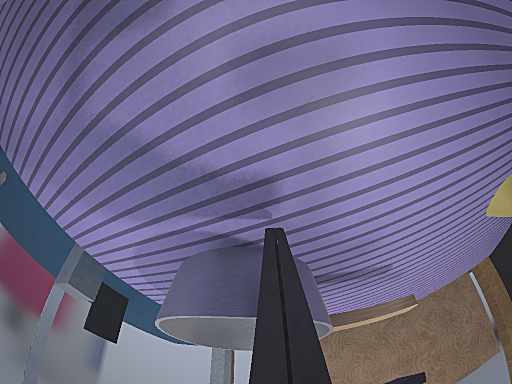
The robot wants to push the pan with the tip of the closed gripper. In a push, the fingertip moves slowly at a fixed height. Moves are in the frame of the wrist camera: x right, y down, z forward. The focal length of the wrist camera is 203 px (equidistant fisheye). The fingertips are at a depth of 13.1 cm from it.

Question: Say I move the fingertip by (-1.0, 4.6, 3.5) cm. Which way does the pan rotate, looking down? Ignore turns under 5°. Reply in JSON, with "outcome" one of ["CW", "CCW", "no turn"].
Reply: {"outcome": "no turn"}
